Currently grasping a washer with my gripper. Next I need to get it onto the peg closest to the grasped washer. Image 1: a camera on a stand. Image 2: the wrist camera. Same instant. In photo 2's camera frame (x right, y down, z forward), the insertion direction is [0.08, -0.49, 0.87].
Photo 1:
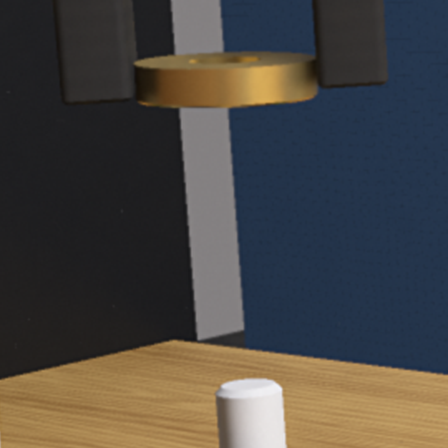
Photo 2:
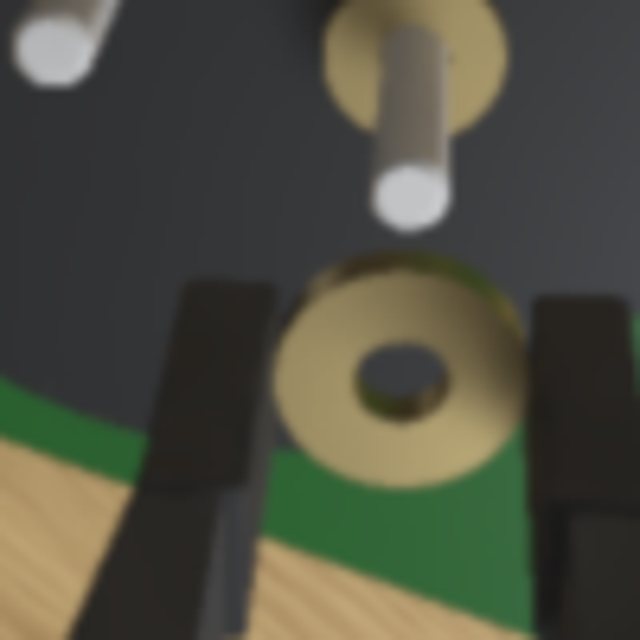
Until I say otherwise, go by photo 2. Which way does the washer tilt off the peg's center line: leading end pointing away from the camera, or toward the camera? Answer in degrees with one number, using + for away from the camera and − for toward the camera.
-1

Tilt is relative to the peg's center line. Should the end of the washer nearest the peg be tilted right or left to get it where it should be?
right

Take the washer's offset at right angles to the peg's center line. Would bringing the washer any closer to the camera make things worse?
Yes

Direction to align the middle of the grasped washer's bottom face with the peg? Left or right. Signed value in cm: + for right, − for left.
0.0
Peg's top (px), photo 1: (248, 384)
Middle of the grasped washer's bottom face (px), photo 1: (226, 97)
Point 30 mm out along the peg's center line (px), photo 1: (231, 161)
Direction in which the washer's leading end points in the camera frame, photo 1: [0.03, 0.97, 0.22]
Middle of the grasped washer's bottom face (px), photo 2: (401, 355)
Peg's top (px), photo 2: (408, 195)
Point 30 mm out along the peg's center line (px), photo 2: (403, 327)
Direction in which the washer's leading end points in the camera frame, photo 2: [0.04, -0.51, 0.86]
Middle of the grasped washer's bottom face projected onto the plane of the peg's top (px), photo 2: (408, 183)
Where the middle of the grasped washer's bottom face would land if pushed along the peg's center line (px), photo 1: (247, 382)

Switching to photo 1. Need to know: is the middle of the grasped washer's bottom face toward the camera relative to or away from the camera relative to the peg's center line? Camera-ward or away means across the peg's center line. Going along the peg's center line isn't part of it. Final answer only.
Away

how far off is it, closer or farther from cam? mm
farther, 2 mm
